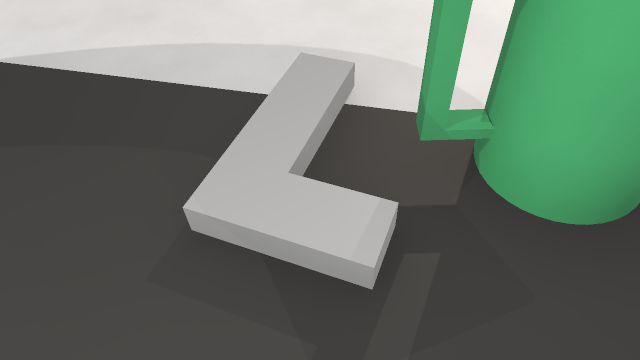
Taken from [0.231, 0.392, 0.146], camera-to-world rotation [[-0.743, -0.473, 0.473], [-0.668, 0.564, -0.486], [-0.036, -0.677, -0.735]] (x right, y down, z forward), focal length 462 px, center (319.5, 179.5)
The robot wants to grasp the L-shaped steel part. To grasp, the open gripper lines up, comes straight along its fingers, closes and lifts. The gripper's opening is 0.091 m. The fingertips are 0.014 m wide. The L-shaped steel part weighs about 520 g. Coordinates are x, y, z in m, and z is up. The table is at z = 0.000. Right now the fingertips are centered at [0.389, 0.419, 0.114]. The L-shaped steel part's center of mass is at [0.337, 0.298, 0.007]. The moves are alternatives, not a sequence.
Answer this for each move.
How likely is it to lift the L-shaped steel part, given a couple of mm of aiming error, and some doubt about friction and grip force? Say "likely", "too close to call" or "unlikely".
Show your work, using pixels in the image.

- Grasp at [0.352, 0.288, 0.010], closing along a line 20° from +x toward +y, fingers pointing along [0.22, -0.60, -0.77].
Open fingertips: [198, 105] and [382, 149]
Their height above the table: 0.010 m
Way in: clear.
The fingers overlap it by 0.011 m from their tips.
Width at the pads: 0.029 m
Once gripped, the pads press on it head-on.
Weight: about 520 g
Center of mass: [294, 159]
The pads can hold that.
Answer: likely

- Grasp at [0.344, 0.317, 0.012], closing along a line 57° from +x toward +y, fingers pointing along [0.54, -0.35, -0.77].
Open fingertips: [133, 192] and [354, 145]
Their height above the table: 0.012 m
Way in: clear.
The fingers overlap it by 0.009 m from their tips.
They meet a corner or a slope.
That's too steep for friction to hold.
Answer: unlikely

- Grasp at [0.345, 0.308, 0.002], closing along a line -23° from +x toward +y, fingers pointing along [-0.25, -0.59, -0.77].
Open fingertips: [234, 113] and [308, 252]
Their height above the table: 0.002 m
Way in: a finger hits the L-shaped steel part at [289, 240].
Answer: unlikely

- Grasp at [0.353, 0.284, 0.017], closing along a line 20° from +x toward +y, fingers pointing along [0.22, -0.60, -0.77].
Open fingertips: [201, 90] and [388, 132]
Their height above the table: 0.017 m
Way in: clear.
The fingers overlap it by 0.002 m from their tips.
Width at the pads: 0.029 m
Once gripped, the pads press on it head-on.
Weight: about 520 g
Center of mass: [294, 159]
The pads can hold that.
Answer: likely
